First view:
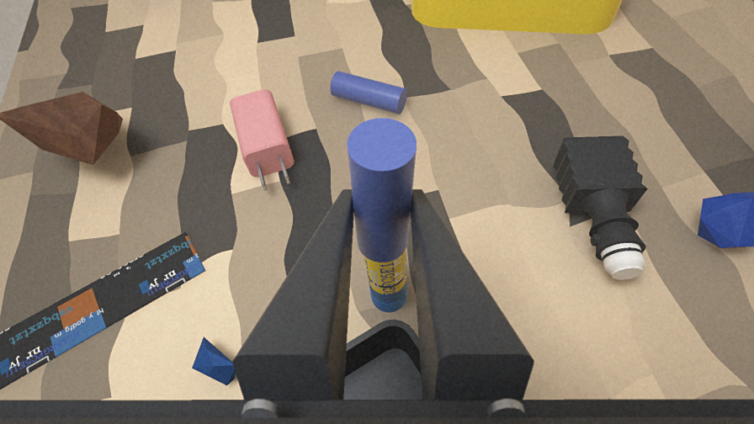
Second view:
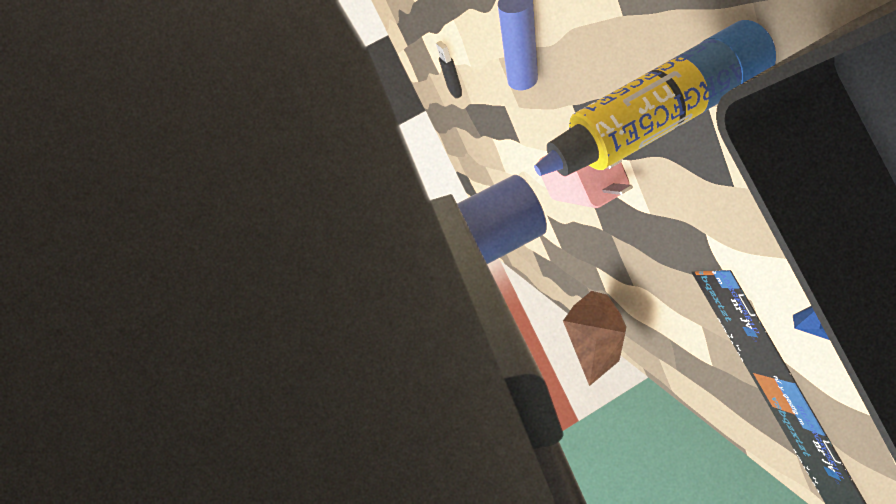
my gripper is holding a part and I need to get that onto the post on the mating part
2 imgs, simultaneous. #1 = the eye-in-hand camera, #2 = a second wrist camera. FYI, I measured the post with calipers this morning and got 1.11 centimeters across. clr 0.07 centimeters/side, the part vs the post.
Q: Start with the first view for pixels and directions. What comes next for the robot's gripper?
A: Swing the part's rear end 3° to the left, pivoting on its leading end. Move the part 13 mm away from the viewer. Then push it straight on.
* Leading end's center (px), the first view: (382, 240)
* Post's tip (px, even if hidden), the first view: (381, 220)
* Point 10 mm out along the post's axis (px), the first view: (379, 204)
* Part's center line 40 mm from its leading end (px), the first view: (381, 159)
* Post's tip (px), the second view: (537, 170)
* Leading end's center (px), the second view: (529, 204)
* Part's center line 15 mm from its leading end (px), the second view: (474, 232)
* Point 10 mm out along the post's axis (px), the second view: (504, 189)
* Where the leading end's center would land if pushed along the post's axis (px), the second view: (562, 185)
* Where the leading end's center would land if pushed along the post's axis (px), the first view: (383, 253)
